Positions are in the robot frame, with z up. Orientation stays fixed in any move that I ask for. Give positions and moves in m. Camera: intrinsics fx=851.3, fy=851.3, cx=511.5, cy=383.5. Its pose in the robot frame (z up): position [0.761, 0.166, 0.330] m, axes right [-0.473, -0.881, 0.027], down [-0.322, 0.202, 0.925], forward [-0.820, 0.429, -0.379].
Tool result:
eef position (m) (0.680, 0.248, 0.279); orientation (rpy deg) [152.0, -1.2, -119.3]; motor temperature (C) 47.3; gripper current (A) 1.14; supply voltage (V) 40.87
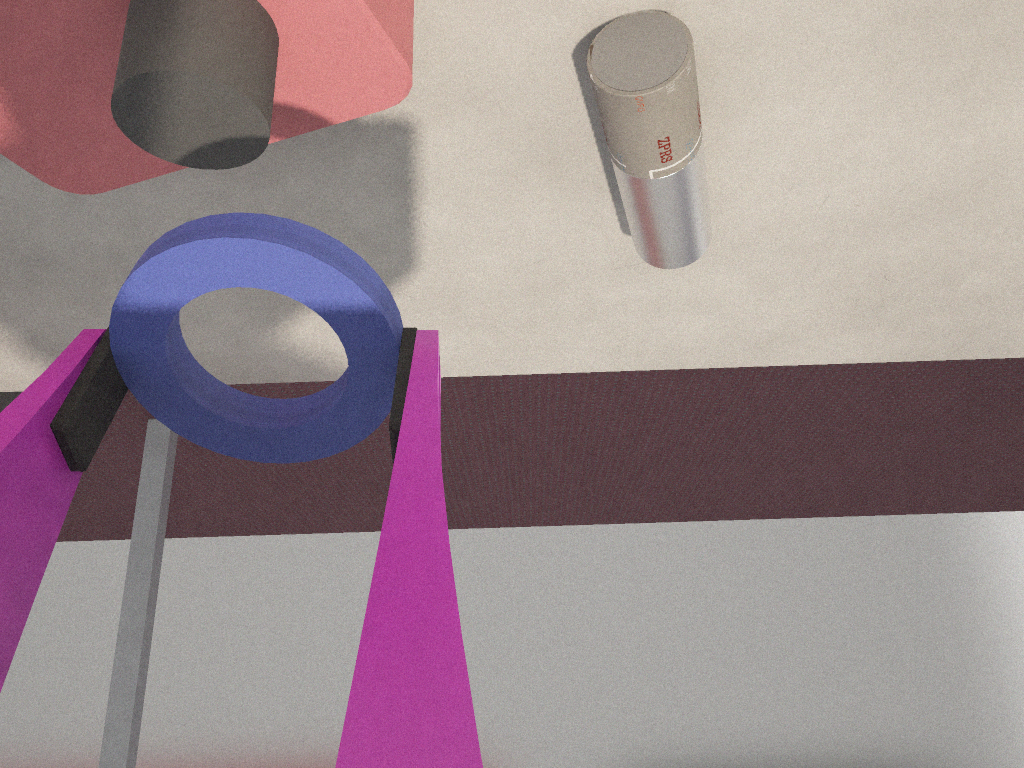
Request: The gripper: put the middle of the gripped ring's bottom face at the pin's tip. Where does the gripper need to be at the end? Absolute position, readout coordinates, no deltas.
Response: (0.687, 0.261, 0.242)
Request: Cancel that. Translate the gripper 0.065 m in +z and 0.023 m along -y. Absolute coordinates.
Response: (0.680, 0.225, 0.344)
